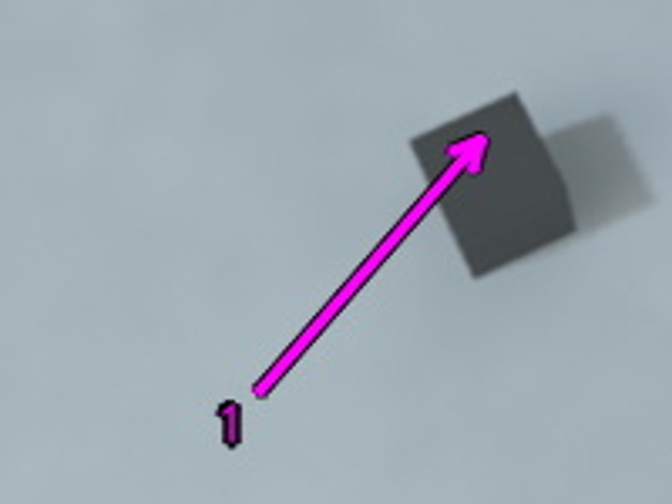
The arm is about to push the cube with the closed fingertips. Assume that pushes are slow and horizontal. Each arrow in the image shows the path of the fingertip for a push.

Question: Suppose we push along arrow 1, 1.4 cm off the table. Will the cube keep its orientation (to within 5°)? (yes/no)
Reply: no
